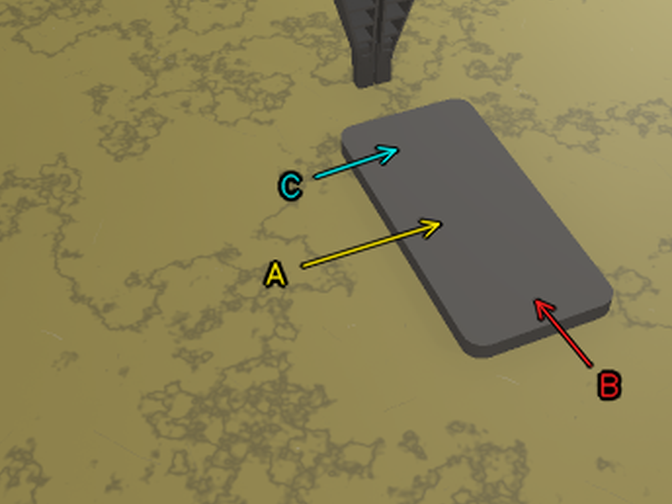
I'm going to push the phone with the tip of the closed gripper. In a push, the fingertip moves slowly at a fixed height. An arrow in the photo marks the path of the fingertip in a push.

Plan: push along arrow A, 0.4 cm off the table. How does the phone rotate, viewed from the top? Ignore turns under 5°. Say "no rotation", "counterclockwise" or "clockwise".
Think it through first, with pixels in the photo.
The push goes from (303, 265) to (438, 224).
In the photo, it goes mostly right.
The center of mass is at (467, 215).
The push's line passes through the center of mass.
Pushing right, through the center of mass, slides it with almost no turn.
Answer: no rotation
